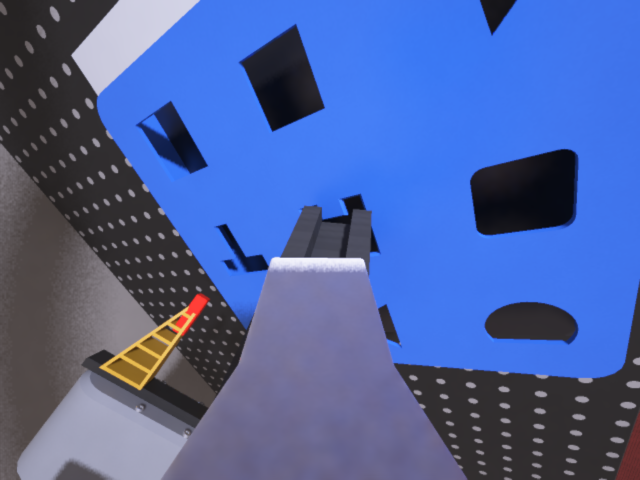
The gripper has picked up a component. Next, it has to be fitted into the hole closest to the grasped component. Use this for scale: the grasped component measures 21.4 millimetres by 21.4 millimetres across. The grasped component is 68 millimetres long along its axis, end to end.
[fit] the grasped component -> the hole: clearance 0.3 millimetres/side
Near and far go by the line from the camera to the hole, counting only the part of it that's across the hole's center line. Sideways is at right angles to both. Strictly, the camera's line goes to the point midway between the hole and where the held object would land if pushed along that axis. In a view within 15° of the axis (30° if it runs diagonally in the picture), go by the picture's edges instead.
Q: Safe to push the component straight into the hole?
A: No. Swing the component's tail end 10° left, pivoting on its tip. Roll it 23° counterclockwise, as seen from its tail end. Then guide it straight in.

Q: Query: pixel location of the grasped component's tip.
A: x=336, y=235

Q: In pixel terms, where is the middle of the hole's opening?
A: x=339, y=232

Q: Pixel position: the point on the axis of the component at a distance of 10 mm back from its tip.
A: x=332, y=254

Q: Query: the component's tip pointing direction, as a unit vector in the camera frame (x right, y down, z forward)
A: [0.18, -0.59, 0.78]

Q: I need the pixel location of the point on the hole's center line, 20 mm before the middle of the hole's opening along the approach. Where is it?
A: x=319, y=267

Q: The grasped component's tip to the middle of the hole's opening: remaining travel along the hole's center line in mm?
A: 2.5 mm

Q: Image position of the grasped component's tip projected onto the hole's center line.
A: x=337, y=235

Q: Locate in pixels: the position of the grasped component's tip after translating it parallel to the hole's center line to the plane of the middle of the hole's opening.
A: x=338, y=231

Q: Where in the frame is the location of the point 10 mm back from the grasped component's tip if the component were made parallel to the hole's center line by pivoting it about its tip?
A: x=327, y=252
